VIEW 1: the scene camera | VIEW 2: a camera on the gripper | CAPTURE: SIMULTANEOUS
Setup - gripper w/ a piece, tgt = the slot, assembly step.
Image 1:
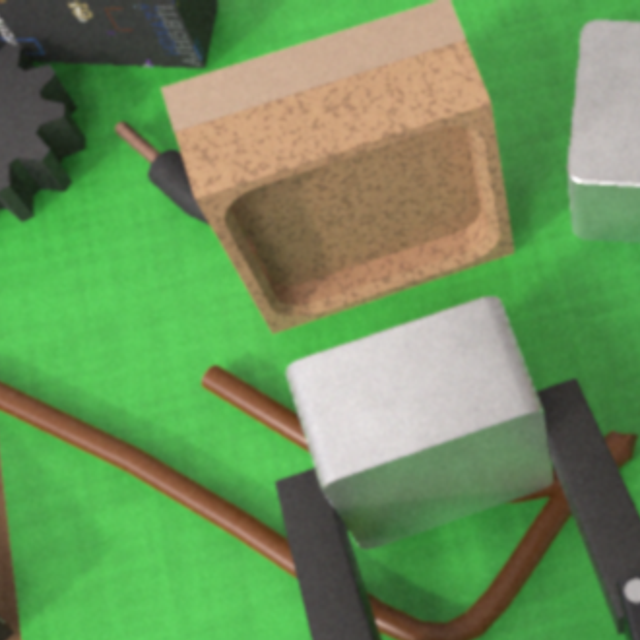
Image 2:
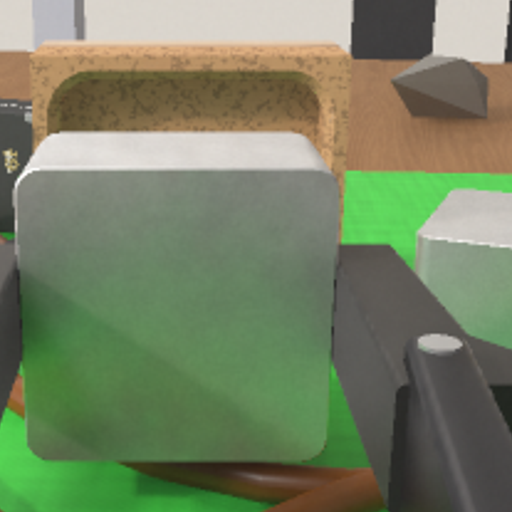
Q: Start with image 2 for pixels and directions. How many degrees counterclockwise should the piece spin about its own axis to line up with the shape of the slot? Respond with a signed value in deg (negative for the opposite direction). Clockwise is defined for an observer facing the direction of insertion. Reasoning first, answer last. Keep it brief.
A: Across its leading end, its midline runs from (41, 266) to (310, 265)
Matched to the slot, that would run from (41, 266) to (310, 265)
So it's rolled about 0°
Answer: 0
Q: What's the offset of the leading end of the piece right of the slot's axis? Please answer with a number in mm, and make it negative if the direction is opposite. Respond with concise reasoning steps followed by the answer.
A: Leading end at (176, 265), slot at (189, 211)
Gap along the axis ≈ 37.4 mm
Pushed straight in, it lands at (175, 209)
Its miss has a component of 14.6 px left
Scale that way ≈ 4.89 px/mm
Offset = 14.6 / 4.89 = 3.0 mm
Answer: -3.0
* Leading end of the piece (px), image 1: (408, 374)
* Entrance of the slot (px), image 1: (371, 228)
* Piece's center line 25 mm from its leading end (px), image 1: (444, 477)
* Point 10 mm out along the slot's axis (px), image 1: (384, 265)
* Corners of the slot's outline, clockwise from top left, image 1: (224, 203), (471, 123), (494, 249), (286, 319)
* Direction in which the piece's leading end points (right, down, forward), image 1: [-0.34, -0.88, 0.34]
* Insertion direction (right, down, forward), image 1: [-0.34, -0.88, 0.33]
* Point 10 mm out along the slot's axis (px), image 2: (190, 224)
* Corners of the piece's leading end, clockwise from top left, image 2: (36, 132), (316, 132), (304, 388), (47, 388)
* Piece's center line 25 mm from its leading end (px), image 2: (177, 317)
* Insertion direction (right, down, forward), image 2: [0.00, -0.32, 0.95]
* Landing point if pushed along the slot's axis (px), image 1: (358, 232)
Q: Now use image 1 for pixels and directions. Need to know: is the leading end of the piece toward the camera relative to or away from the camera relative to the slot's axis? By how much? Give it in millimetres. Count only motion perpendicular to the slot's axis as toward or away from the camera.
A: Toward, 0.4 mm
